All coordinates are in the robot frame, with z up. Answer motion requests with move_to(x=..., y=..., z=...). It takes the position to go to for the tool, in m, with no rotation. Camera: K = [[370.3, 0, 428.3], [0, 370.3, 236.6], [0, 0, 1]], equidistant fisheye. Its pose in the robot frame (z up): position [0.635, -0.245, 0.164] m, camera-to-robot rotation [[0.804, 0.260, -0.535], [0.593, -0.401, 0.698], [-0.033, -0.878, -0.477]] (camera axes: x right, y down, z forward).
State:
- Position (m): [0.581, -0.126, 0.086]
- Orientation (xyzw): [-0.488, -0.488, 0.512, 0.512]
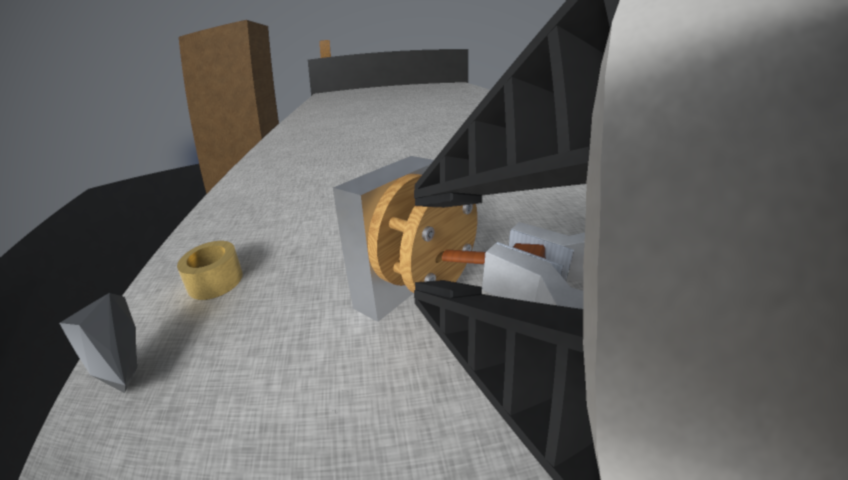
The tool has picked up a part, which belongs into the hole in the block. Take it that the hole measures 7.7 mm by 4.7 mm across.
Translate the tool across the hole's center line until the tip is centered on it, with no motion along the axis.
move_to(x=0.581, y=-0.129, z=0.086)
